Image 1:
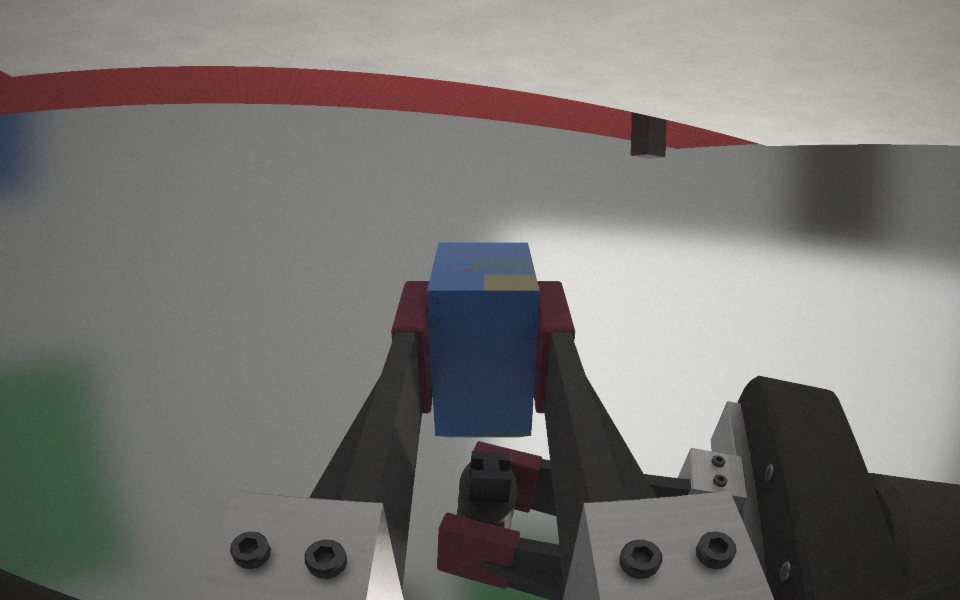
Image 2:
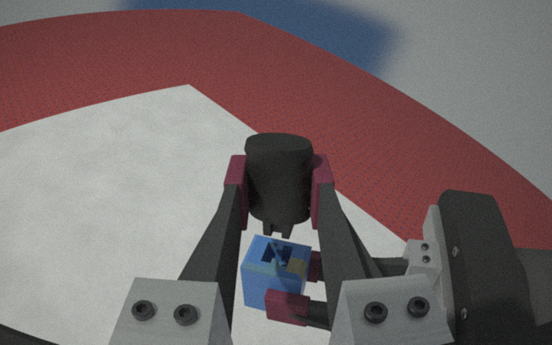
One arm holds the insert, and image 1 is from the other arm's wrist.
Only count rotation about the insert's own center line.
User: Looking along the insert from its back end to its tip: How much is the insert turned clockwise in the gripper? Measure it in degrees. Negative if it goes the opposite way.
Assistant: 15.5

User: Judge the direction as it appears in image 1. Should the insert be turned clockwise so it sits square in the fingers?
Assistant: Yes

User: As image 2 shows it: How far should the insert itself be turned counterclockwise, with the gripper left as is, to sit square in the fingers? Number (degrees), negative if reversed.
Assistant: 15.5

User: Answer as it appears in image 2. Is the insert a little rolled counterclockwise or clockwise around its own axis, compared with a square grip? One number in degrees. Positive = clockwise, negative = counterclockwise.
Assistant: 15.5

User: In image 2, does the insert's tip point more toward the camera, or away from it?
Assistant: Away
